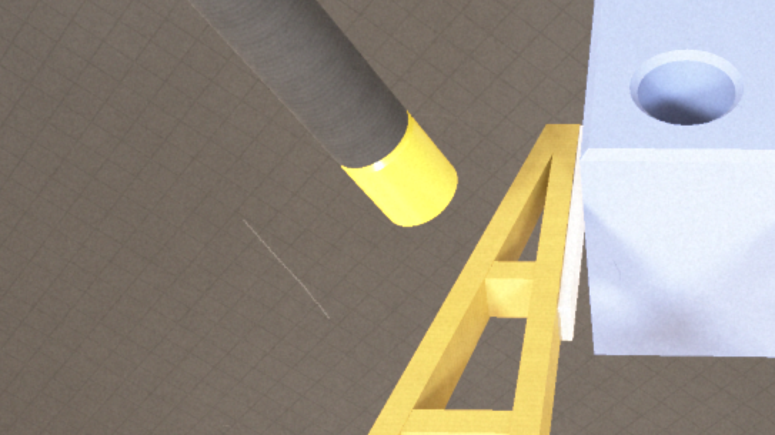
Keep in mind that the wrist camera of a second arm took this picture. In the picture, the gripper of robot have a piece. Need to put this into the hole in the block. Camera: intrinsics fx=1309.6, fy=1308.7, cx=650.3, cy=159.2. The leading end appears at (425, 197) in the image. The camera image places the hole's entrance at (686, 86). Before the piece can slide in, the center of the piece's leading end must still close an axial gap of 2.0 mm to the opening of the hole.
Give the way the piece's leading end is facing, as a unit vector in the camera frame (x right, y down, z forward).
[0.36, 0.58, 0.73]

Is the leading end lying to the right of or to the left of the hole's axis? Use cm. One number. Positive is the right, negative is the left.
-3.2

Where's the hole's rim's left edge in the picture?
(637, 90)

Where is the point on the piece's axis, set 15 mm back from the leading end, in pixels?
(354, 115)

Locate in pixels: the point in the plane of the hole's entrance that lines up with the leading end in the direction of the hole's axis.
(427, 209)

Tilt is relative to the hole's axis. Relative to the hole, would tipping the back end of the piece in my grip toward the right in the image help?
Yes

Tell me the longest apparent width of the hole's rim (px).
98

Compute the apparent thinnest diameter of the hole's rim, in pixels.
65

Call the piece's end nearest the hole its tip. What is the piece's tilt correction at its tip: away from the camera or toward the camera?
The tip needs 4° toward the camera.

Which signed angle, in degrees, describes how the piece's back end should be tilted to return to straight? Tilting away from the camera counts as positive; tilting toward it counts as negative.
+4°

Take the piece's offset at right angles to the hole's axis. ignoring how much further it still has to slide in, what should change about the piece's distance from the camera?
make it farther

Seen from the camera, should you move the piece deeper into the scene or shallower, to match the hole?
Deeper

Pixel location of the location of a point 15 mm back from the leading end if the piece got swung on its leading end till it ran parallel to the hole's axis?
(405, 97)
